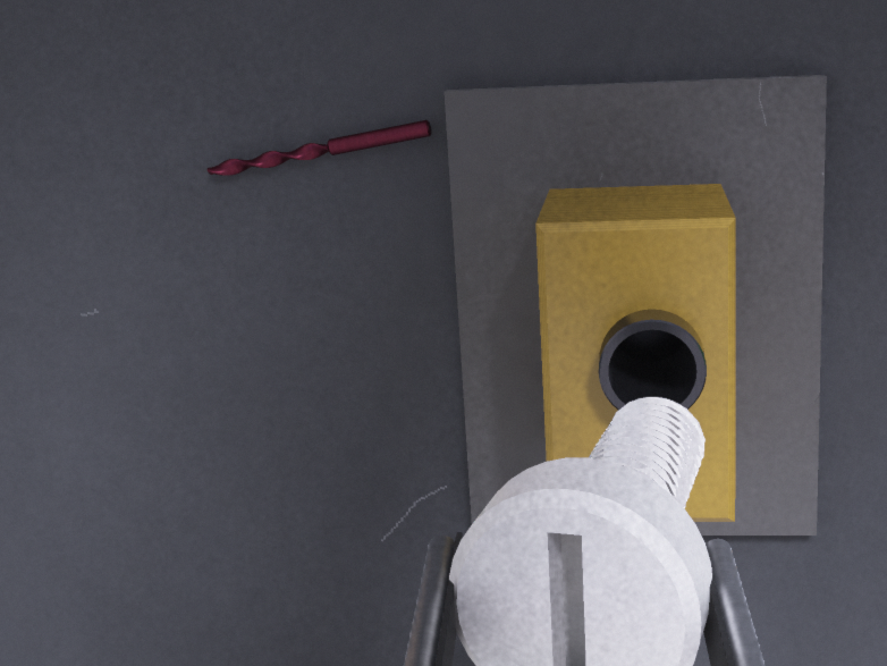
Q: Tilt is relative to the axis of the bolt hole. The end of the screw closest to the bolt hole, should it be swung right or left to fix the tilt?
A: It should be swung left.

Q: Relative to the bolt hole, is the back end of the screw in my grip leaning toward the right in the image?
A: No

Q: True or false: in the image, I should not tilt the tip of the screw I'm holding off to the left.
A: False
